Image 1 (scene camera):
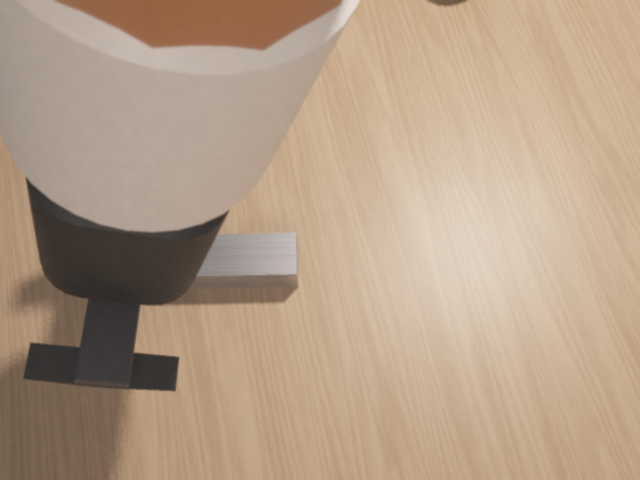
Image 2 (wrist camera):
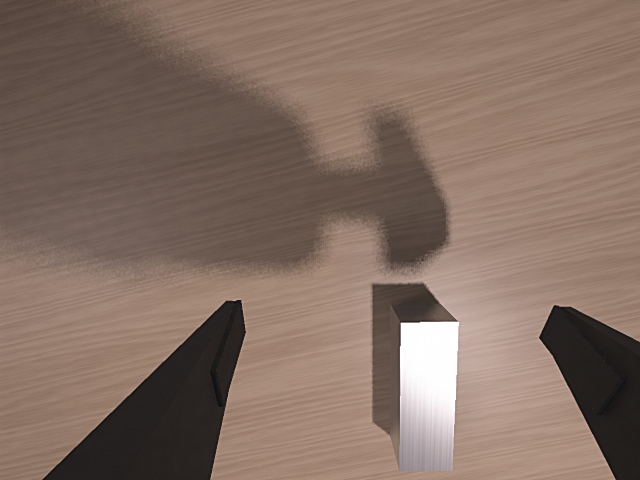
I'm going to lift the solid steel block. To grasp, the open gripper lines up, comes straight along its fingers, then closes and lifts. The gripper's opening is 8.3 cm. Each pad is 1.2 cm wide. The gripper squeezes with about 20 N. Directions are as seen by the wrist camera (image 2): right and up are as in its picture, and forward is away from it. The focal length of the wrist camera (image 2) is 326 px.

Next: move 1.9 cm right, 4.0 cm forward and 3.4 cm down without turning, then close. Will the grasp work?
Yes.

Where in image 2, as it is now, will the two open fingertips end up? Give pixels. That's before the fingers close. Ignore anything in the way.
[315, 377] and [523, 381]
